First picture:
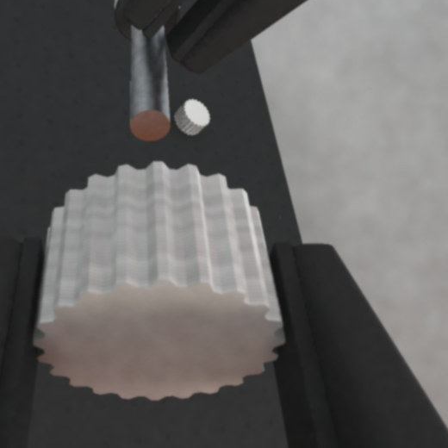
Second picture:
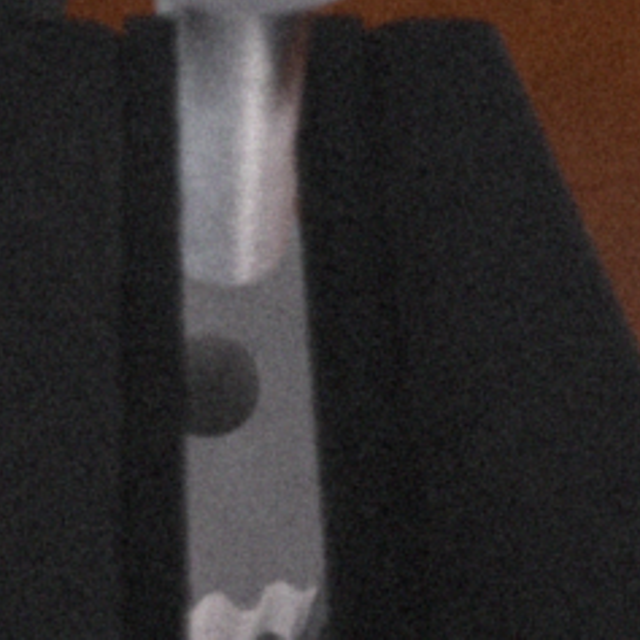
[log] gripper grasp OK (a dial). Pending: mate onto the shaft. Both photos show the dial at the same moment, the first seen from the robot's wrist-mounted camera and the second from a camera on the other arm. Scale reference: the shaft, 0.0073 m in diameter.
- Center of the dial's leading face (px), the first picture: (154, 239)
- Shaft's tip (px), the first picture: (150, 125)
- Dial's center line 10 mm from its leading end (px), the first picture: (156, 297)
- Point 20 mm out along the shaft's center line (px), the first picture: (152, 208)
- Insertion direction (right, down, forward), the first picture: [0.00, -0.76, 0.65]
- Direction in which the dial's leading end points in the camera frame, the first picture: [-0.01, -0.75, 0.66]
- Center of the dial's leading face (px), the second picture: (207, 384)
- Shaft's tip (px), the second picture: (227, 225)
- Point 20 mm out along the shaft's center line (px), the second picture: (221, 335)
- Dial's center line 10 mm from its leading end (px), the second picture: (206, 424)
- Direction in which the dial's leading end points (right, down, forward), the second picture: [0.01, -0.55, -0.84]
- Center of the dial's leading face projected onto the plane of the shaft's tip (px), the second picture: (212, 245)
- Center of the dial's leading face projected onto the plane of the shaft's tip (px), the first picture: (150, 119)
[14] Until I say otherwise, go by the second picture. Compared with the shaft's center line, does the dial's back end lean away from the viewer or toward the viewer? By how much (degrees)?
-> 1° toward
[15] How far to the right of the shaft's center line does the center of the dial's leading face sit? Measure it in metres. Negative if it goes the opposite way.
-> -0.0008
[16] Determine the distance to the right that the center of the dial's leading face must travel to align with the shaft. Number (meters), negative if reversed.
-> 0.0008
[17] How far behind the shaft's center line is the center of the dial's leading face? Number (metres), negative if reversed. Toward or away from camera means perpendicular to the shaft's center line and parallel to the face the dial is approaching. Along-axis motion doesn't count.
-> -0.0013
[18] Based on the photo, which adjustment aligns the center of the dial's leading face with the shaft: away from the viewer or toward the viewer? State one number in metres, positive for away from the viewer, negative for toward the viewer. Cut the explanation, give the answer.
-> 0.0013
